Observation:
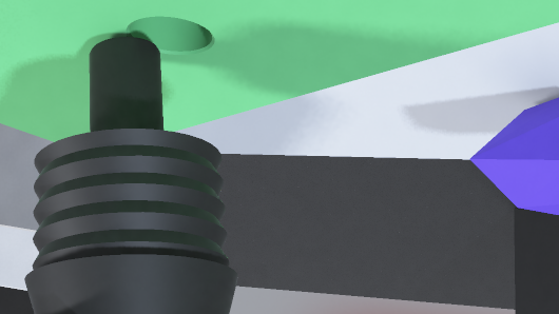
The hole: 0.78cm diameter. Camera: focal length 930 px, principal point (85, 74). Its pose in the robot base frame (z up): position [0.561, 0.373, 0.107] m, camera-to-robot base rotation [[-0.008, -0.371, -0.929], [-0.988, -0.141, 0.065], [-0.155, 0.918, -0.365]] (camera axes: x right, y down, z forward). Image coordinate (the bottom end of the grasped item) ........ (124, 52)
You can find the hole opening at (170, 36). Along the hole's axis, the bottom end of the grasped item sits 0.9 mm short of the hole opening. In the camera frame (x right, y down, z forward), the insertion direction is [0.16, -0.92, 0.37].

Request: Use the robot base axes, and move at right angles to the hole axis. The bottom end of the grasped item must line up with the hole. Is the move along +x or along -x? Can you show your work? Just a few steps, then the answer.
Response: Move right ≈ 4.1 mm, along [0.00, -1.00, 0.00]
Move to the far side ≈ -3.0 mm, along [-1.00, 0.00, 0.00]
x: 4.1 × 0.0 + -3.0 × -1.0 = 3.0 mm
Final answer: +x

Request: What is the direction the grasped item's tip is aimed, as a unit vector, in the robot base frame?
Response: [-0.06, 0.16, -0.99]

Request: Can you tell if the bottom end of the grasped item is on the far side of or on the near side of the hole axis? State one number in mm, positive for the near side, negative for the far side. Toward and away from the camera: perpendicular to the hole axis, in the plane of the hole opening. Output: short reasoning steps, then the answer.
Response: Tip at (124, 52), hole at (170, 36)
Gap along the axis ≈ 0.9 mm
Pushed straight in, it lands at (125, 43)
Its miss has a component of 13.0 px to the far side
Scale that way ≈ 4.29 px/mm
Offset = 13.0 / 4.29 = 3.0 mm
Final answer: -3.0

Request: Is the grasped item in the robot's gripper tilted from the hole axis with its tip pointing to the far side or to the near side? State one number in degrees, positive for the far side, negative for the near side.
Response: +3

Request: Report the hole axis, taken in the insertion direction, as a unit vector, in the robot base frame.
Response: [0.00, 0.00, -1.00]

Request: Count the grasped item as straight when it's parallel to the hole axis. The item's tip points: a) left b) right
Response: a

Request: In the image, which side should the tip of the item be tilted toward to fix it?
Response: Right
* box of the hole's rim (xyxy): [128, 17, 211, 53]
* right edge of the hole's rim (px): (211, 42)
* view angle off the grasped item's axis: 64°
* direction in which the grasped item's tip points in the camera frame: [-0.01, -0.91, 0.42]
